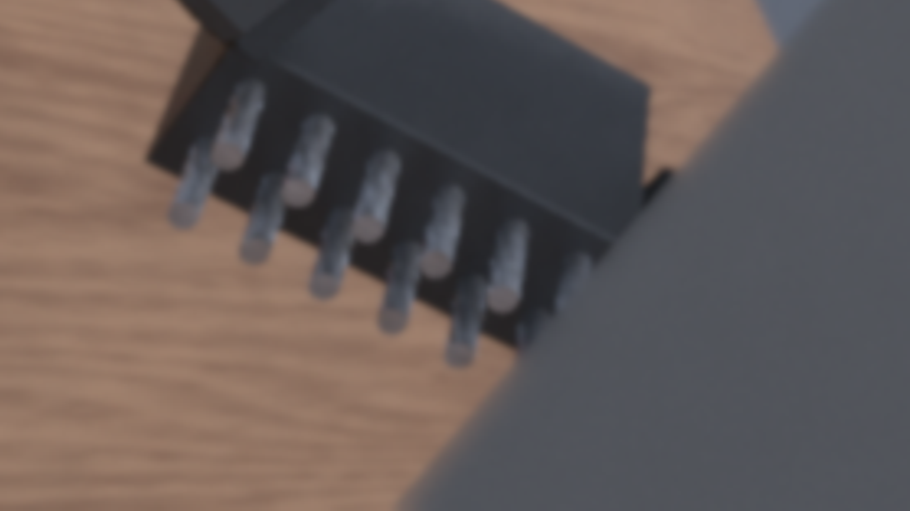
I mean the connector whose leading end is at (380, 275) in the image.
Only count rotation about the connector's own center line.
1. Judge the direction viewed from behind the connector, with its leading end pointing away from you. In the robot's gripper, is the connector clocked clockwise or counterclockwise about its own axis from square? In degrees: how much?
Clockwise, 20 deg

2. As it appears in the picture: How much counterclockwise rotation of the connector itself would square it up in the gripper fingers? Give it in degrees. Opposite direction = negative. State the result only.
-20
